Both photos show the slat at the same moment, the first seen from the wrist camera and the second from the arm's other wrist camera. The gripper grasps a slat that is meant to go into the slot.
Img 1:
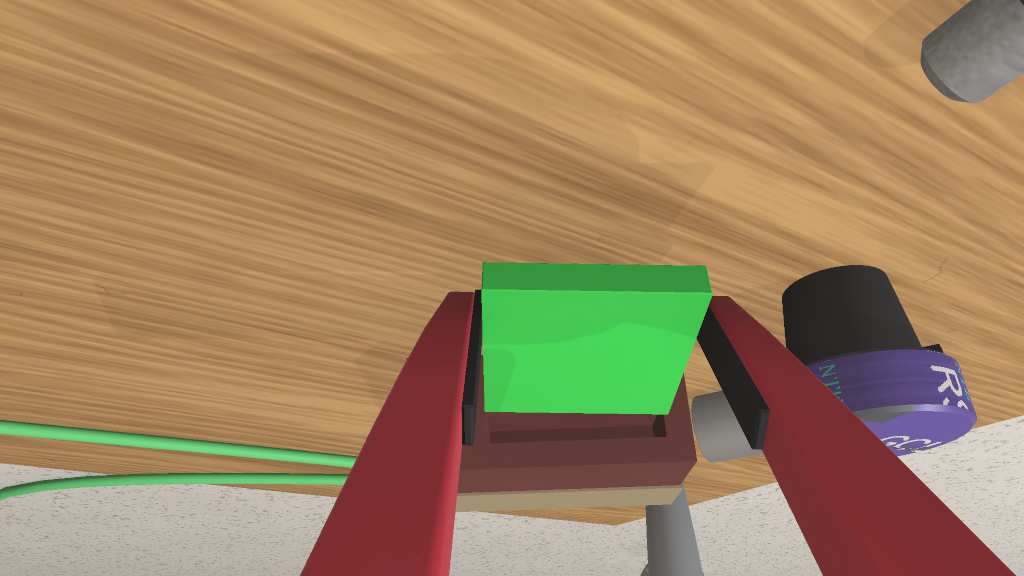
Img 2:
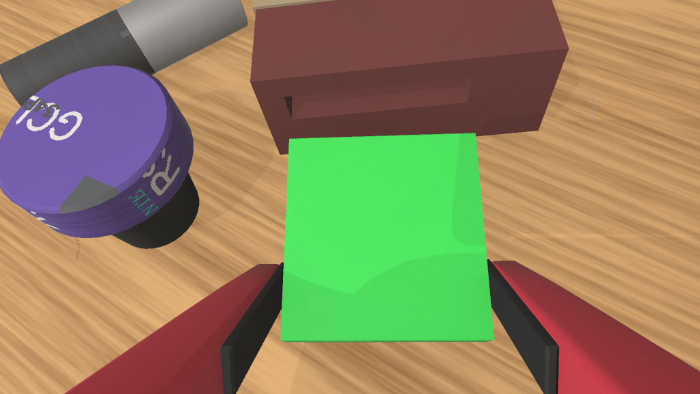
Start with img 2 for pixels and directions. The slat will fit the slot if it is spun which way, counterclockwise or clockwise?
counterclockwise

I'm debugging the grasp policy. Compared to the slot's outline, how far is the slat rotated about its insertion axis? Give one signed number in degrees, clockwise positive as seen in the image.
2°

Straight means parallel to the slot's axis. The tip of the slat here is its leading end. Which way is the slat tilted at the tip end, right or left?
Right

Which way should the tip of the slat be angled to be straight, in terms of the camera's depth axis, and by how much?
Away from the camera, 10°

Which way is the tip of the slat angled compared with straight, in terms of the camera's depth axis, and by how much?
Toward the camera, 10°

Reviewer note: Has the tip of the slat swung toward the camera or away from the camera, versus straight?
The tip has swung 10° toward the camera.

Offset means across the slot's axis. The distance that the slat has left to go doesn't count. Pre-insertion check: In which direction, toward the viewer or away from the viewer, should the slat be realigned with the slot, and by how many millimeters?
Toward the viewer, 2 mm

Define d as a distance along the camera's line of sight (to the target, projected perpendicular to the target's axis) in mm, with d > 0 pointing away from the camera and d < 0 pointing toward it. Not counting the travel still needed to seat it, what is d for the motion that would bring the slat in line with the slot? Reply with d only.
-2

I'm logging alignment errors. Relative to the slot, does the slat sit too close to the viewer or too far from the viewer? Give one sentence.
It sits too far from the viewer.
